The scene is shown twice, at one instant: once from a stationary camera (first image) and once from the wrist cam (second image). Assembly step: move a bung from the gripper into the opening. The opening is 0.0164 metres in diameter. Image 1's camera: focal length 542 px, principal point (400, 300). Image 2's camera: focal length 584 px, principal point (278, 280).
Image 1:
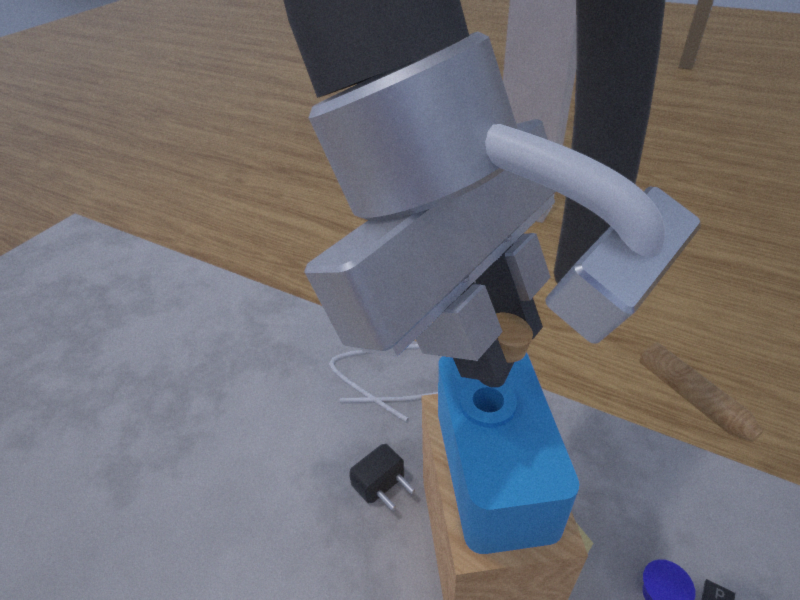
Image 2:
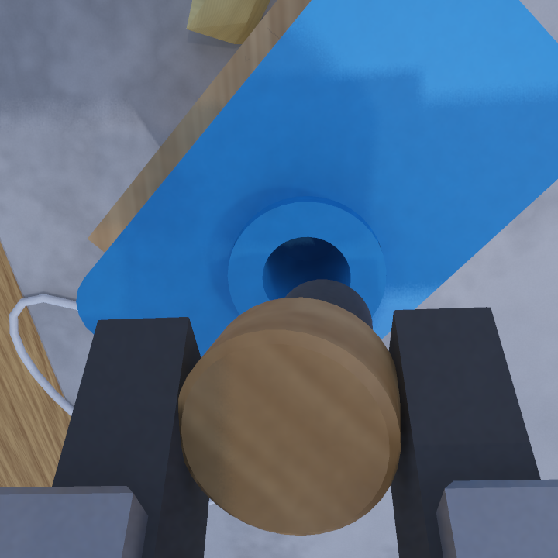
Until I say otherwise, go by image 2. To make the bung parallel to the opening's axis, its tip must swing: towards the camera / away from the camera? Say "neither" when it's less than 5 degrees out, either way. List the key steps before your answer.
Tip at (324, 325)
30 mm back along its center line: (287, 426)
If it were straight, that would be at (332, 458)
The difference has a component of 29.2 px towards the camera
At about 8.18 px/mm, that's 29.2 / 8.18 = 3.6 mm
Its back end leans asin(3.6 / 30) = 7° that way, so its tip points away from the camera
So: Towards
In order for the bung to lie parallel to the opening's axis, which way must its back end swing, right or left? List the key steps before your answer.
Tip at (324, 325)
30 mm back along its center line: (287, 426)
If it were straight, that would be at (332, 458)
The difference has a component of 43.2 px left
At about 9.94 px/mm, that's 43.2 / 9.94 = 4.3 mm
Its back end leans asin(4.3 / 30) = 8° that way, so its tip points right
So: Right
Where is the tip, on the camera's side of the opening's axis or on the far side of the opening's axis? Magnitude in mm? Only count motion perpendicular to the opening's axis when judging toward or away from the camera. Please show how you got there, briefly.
Image 2: tip at (324, 325), opening at (306, 279)
Image 1: tip at (491, 376), opening at (488, 399)
Let g be the gap along the axis, d the offset away from image 2's camera, and s the offset to the right in image 2
s ≈ 2.6 mm
In image 2 it looks 6.9 mm out along the axis: 0.37 g + 0.93 d - 0.03 s = 6.9
In image 1 it looks 11.3 mm out along the axis: 0.61 g + 0.35 d - 0.71 s = 11.3
Solving: g = 22.3 mm, d = -1.4 mm
So: Camera's side, 1.4 mm
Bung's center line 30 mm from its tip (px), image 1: (507, 332)
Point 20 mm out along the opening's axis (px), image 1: (491, 374)
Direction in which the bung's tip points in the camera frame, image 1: [-0.14, 0.76, 0.63]
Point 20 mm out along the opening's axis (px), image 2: (306, 327)
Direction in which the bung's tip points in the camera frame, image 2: [0.19, -0.26, 0.95]
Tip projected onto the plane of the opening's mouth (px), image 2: (320, 271)
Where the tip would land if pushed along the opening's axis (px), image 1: (487, 404)
